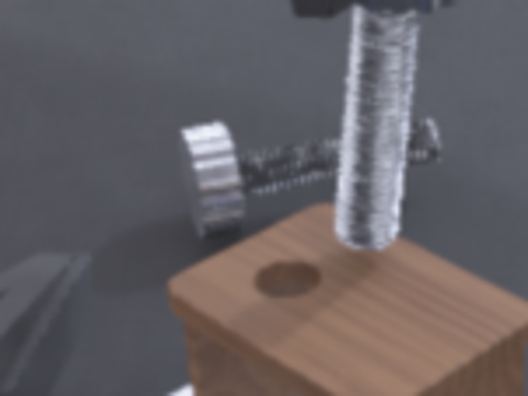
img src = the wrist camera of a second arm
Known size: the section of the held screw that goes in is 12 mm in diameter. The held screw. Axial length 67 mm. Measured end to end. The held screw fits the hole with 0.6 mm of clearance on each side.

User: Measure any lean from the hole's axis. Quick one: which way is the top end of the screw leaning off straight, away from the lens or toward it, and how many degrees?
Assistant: Toward the lens, 6°
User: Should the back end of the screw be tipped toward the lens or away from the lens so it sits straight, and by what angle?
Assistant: Away from the lens, 6°
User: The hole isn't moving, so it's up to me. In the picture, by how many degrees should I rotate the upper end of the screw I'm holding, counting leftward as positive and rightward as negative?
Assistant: 7°
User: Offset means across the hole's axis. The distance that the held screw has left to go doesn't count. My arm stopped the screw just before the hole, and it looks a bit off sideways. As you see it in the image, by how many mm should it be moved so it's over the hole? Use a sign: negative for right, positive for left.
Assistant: +15 mm
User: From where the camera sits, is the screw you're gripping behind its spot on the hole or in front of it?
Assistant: Behind
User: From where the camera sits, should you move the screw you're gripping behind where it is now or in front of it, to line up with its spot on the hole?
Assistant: In front
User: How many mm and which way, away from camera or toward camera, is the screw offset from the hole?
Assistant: 7 mm away from the camera.
